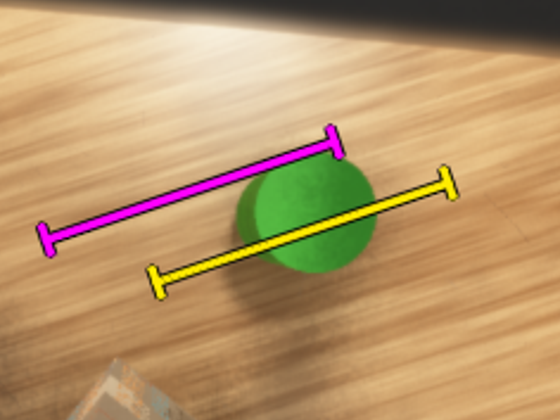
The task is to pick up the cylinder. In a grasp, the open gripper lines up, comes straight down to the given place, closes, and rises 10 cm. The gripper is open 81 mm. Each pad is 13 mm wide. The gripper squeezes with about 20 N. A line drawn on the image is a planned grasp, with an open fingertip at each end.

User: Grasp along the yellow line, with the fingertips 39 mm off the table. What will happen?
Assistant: It's held firmly, and lifts cleanly.
